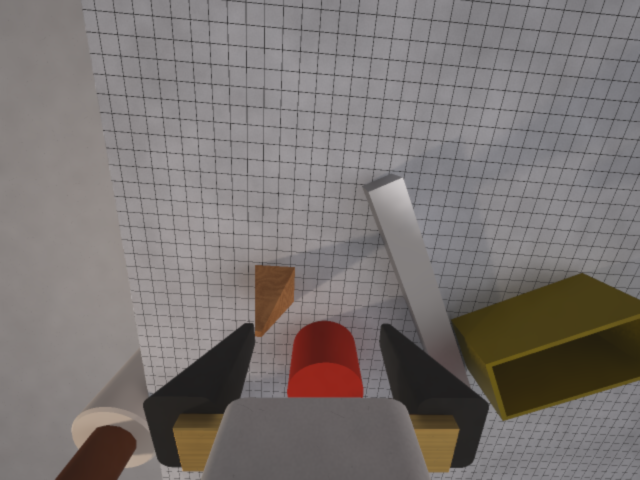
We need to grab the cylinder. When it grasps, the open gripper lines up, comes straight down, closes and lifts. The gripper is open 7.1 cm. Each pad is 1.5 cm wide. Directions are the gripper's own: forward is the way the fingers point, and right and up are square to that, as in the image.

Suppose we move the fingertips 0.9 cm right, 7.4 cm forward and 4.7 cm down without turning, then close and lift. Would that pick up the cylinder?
No

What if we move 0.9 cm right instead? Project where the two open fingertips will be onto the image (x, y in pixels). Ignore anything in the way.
(270, 333) and (395, 334)

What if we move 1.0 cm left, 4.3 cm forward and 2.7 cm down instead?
(256, 325) and (351, 325)
